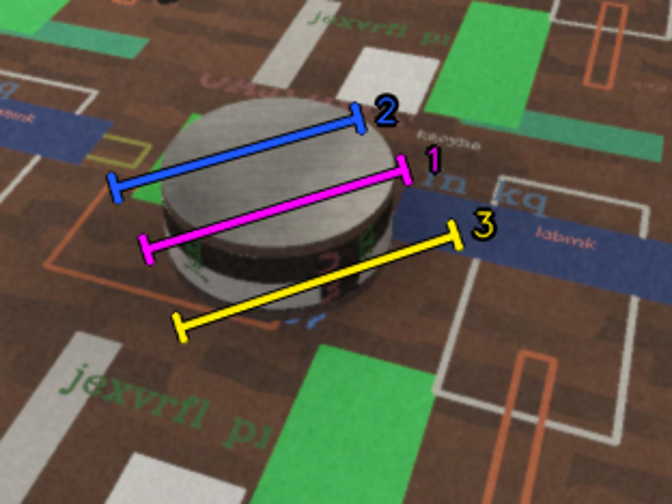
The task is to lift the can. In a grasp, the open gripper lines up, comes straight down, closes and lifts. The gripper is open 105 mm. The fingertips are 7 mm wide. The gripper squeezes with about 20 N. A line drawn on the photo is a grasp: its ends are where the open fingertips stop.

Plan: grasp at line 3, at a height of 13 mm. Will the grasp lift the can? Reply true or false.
false
